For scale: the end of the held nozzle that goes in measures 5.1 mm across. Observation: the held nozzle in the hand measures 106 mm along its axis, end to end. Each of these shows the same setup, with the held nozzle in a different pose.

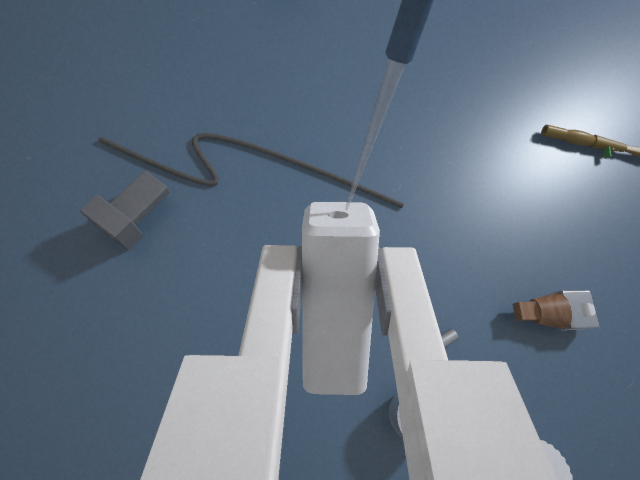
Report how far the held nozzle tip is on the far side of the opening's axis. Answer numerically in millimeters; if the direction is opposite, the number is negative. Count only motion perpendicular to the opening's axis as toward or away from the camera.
3.0
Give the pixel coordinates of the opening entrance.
(338, 214)

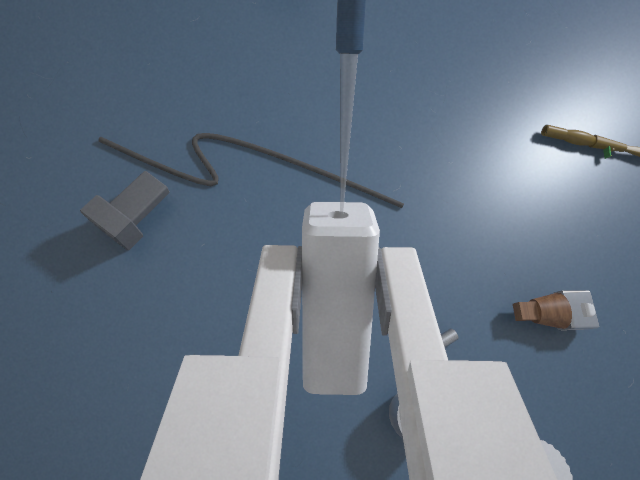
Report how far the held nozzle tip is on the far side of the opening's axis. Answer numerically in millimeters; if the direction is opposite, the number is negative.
-0.8
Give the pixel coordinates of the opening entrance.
(338, 214)
